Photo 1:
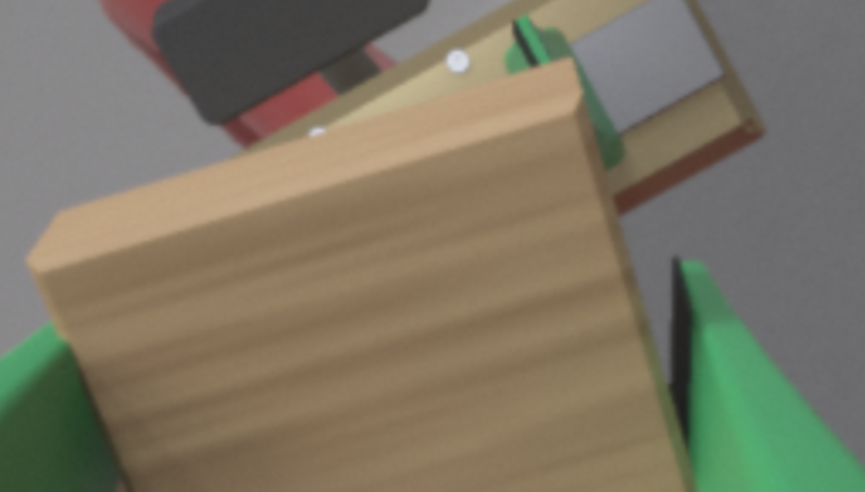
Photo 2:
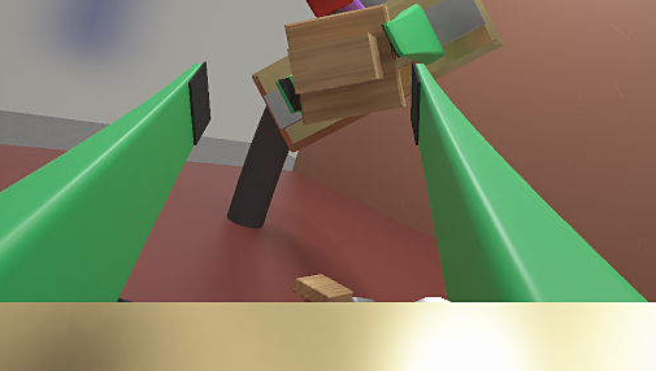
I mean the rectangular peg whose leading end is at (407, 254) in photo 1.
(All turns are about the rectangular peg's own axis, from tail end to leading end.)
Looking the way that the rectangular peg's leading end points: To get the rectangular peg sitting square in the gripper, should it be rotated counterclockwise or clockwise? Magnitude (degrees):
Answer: 16° clockwise

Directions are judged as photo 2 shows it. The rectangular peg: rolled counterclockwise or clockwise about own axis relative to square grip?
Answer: Clockwise

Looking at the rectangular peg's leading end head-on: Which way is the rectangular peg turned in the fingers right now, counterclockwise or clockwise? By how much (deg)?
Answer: 16° clockwise

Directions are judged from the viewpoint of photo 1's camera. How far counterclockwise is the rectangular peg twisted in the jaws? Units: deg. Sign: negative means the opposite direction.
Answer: 16

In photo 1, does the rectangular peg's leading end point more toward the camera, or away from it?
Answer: Away

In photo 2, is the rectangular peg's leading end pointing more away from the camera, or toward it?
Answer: Toward
